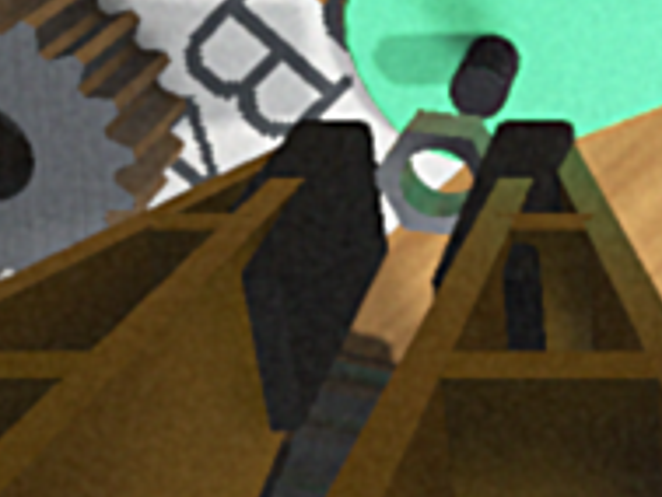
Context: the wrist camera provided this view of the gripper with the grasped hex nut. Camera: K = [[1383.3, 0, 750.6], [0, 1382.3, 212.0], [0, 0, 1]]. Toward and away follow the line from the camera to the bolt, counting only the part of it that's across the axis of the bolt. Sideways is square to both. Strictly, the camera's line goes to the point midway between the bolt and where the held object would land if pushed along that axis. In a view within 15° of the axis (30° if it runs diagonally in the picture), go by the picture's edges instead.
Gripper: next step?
It's lined up and straight, so guide it straight on.
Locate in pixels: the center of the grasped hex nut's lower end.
x=448, y=160
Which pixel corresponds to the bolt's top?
x=476, y=94
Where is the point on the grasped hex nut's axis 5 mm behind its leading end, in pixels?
x=437, y=184
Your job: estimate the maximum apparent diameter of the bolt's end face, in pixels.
59 px
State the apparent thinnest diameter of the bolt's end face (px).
52 px
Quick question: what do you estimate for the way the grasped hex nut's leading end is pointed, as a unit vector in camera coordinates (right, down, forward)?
[0.00, -0.45, 0.89]
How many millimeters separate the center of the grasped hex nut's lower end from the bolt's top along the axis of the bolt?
15.5 mm
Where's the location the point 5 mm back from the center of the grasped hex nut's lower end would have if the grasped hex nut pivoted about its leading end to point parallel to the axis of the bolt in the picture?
x=436, y=184
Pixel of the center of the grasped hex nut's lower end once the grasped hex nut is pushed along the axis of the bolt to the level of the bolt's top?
x=478, y=96
